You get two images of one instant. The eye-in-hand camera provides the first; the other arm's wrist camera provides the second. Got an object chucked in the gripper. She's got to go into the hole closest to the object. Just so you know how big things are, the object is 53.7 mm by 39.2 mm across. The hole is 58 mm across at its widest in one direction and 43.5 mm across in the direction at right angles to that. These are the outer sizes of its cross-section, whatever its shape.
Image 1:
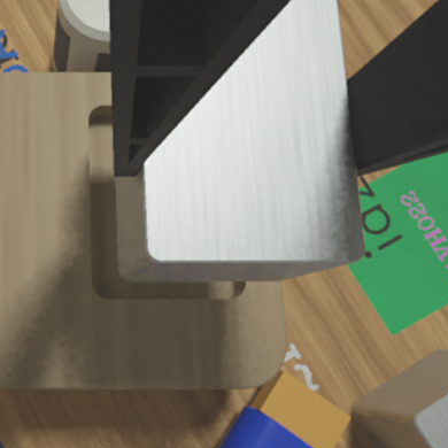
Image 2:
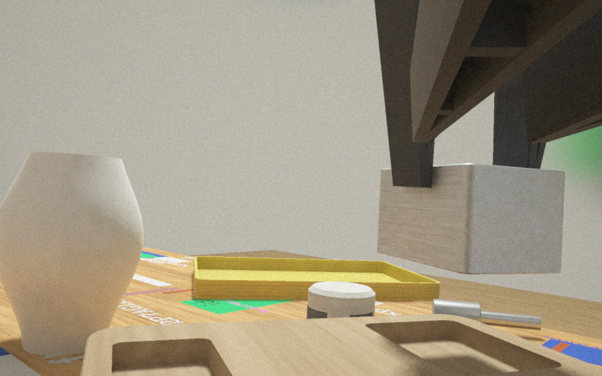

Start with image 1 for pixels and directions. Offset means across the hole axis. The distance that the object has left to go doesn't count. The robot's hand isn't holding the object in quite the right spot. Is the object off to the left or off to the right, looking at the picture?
It's off to the right.

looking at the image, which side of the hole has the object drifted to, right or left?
right

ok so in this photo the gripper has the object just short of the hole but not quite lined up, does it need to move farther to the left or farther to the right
farther to the left
